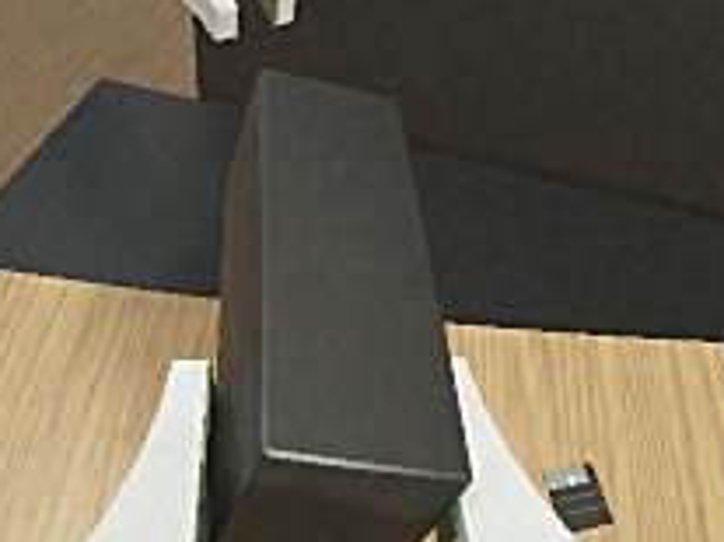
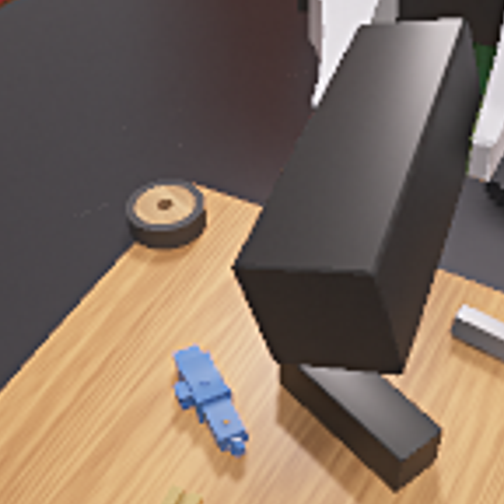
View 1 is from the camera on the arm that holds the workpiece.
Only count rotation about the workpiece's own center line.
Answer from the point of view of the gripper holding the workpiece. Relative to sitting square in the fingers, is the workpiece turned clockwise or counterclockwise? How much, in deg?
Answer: Clockwise, 15°
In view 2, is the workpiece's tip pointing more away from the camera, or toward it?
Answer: Toward
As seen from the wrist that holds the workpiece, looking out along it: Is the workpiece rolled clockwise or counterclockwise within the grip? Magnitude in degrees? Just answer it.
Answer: Clockwise, 15°
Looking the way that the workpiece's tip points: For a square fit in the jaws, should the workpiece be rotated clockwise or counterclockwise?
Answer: Counterclockwise
